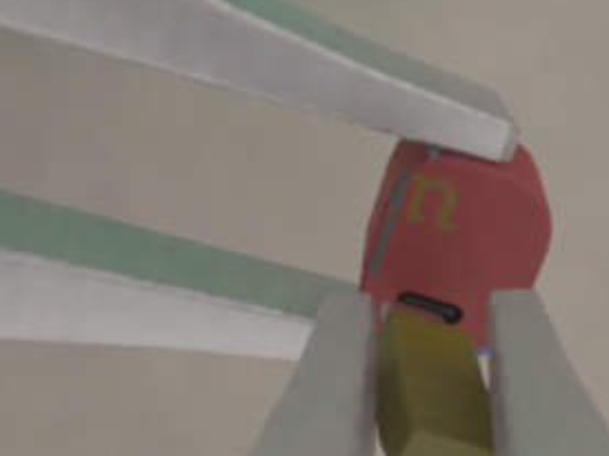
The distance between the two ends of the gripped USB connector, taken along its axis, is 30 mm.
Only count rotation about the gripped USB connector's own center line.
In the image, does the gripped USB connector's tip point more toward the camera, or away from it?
Away
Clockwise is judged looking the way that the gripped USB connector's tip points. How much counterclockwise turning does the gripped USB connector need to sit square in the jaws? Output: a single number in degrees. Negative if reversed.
24.7
